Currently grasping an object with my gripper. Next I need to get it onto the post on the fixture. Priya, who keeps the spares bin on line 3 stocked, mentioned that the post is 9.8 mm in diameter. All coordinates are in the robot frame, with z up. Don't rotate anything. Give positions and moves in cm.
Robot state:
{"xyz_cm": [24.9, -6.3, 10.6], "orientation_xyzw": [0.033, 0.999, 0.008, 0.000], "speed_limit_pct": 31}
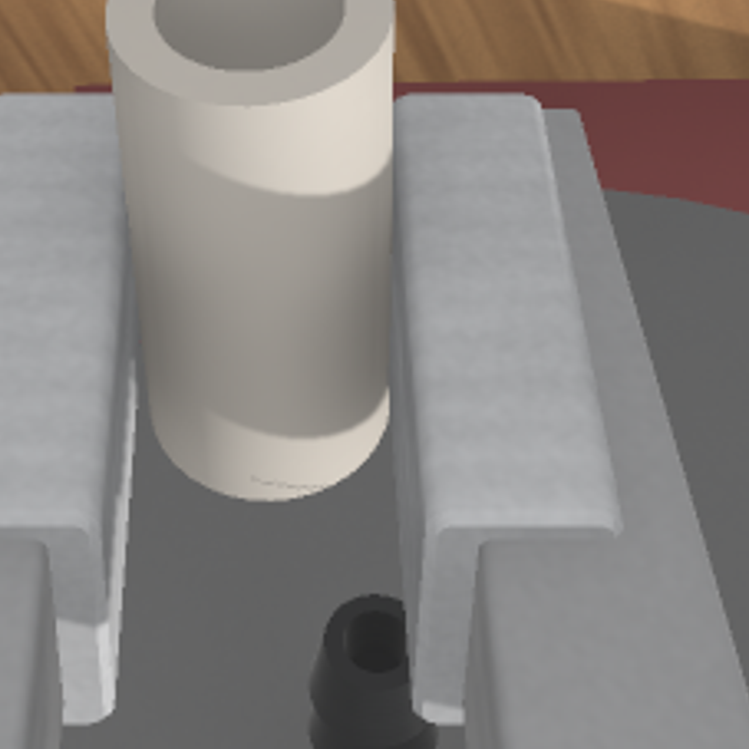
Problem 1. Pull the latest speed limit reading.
31%

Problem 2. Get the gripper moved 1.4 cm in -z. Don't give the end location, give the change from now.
[0.0, 0.0, -1.4]
